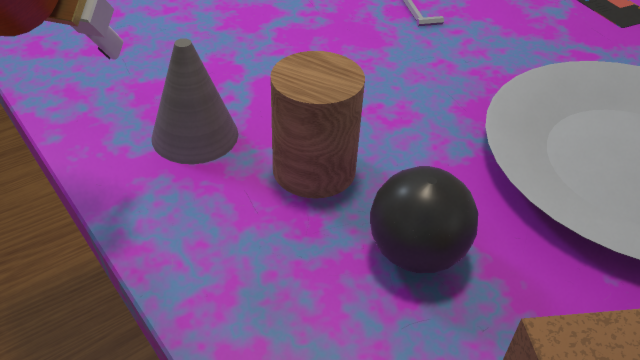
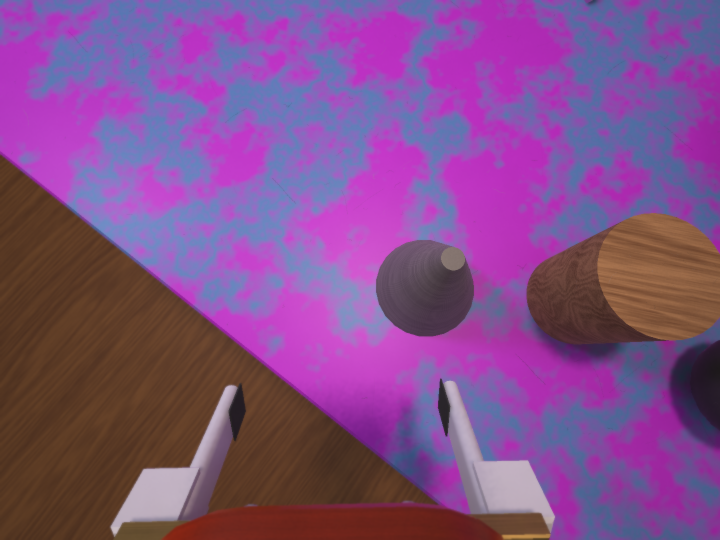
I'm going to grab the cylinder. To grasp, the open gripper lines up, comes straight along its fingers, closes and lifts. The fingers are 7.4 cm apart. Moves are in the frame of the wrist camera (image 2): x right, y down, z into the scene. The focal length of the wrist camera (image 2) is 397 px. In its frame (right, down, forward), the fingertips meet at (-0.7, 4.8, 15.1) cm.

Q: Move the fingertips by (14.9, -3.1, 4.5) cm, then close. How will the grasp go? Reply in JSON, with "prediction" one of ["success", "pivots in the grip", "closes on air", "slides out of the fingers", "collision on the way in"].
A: {"prediction": "success"}

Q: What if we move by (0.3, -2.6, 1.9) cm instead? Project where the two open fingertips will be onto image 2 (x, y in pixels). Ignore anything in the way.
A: (263, 321) and (436, 318)

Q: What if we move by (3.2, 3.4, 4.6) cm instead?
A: (336, 437) and (486, 433)
